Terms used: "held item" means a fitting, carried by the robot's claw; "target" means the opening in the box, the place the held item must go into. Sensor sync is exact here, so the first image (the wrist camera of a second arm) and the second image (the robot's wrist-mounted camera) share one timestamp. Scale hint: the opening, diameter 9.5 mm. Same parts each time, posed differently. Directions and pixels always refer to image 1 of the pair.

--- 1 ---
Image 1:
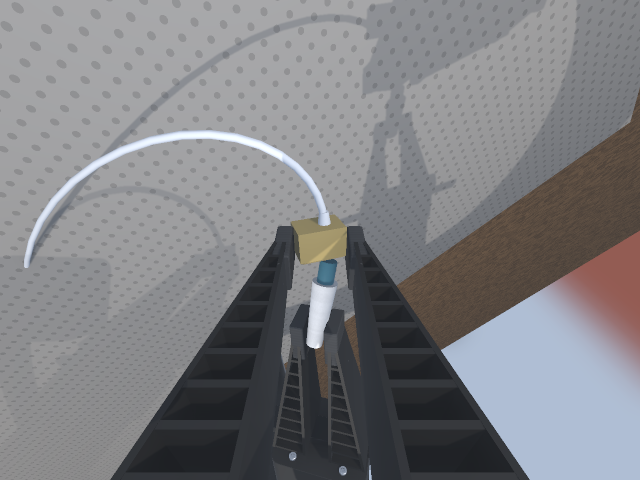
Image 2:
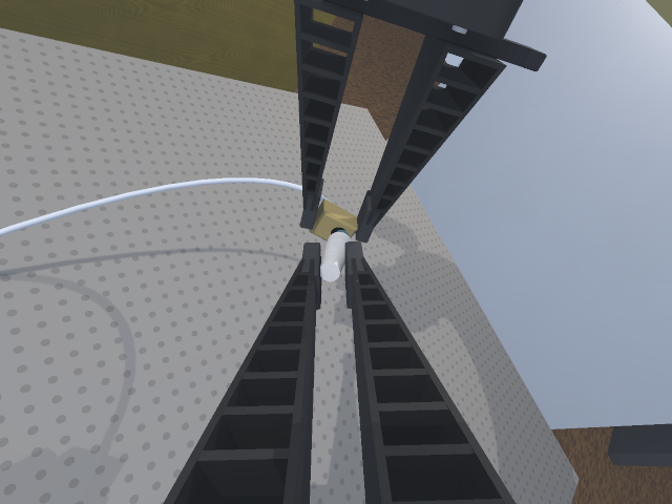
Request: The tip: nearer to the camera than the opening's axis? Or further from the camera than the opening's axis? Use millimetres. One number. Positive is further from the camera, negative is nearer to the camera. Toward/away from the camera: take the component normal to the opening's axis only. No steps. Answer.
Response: -0.9

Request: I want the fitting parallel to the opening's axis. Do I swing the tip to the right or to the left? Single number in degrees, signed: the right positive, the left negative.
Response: -12

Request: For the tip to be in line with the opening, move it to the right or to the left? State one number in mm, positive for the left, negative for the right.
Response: 1.6

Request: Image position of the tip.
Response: (328,260)

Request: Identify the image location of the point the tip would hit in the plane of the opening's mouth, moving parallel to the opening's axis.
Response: (328,253)

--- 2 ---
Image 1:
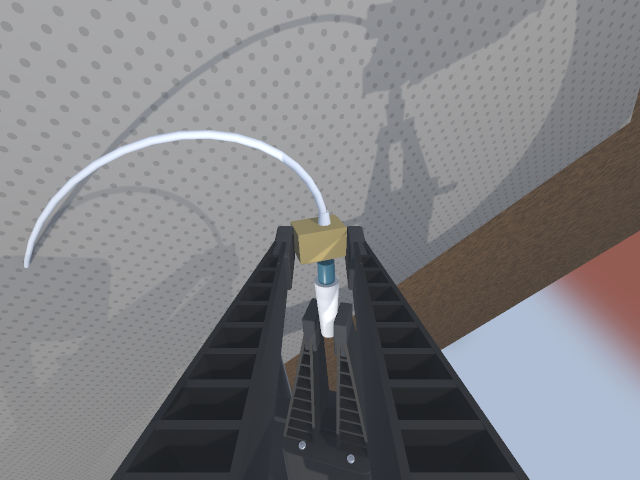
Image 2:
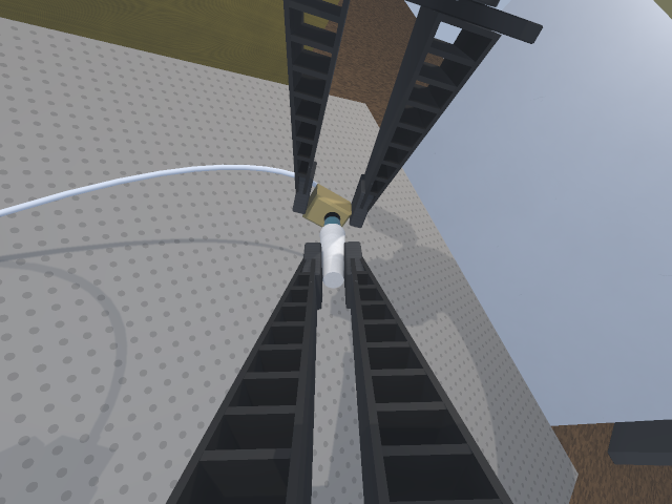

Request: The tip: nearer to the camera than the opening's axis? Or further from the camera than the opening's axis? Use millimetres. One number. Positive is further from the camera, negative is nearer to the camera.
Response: 0.0

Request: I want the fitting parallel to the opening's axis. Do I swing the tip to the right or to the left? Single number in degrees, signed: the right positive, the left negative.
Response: 0

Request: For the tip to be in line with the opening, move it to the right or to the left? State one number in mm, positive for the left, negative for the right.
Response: 0.0

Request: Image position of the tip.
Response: (325,260)

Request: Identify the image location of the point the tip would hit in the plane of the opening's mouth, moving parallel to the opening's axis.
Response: (325,252)
